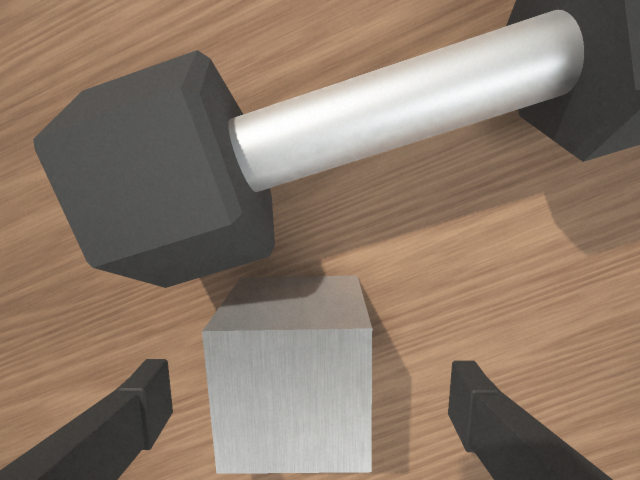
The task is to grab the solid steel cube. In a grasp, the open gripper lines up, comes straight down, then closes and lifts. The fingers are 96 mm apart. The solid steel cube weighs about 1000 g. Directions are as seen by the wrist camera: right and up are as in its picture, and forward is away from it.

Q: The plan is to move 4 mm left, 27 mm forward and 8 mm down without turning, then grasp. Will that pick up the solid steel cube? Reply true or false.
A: true

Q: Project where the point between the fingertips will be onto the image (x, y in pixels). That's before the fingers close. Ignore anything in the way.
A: (300, 379)

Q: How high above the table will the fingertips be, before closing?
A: 13 mm
